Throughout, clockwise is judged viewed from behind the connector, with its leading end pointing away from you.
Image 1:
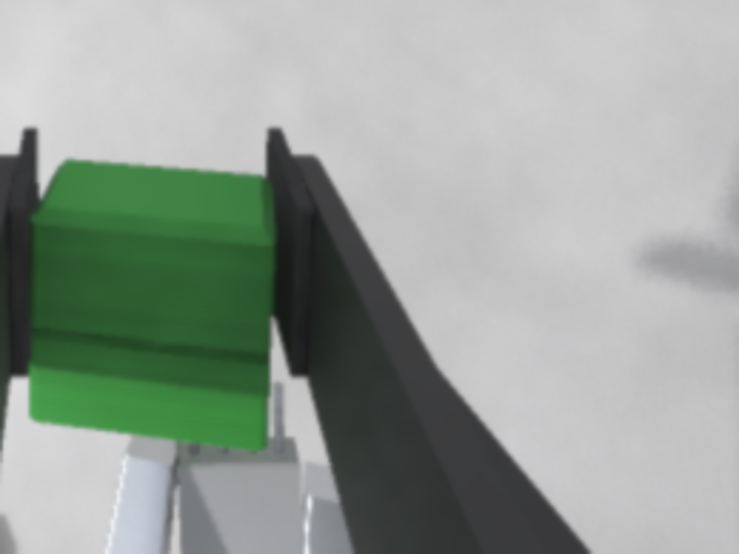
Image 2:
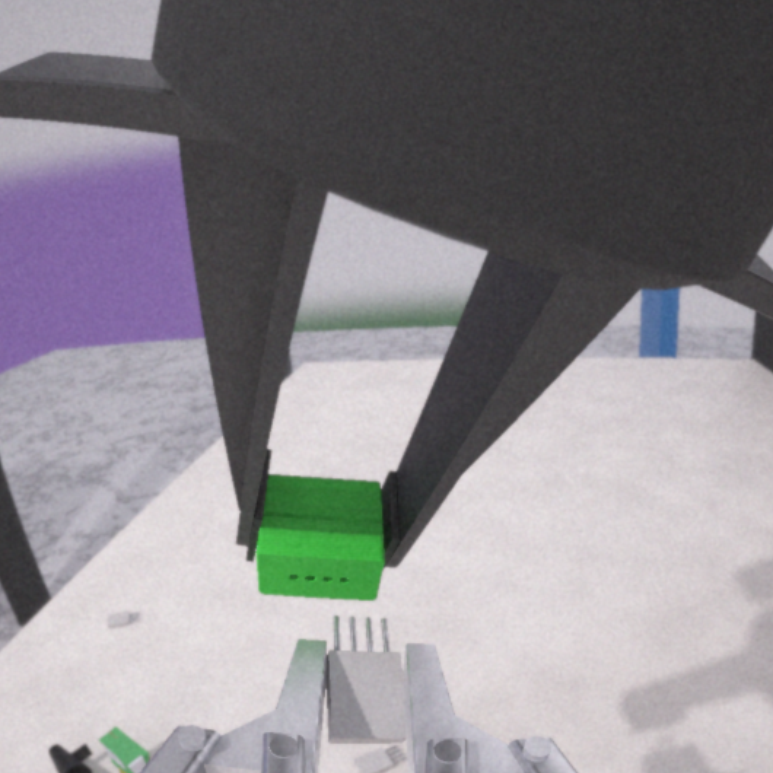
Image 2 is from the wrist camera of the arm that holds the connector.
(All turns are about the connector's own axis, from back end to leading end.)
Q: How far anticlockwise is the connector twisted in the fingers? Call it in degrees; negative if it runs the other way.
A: -11
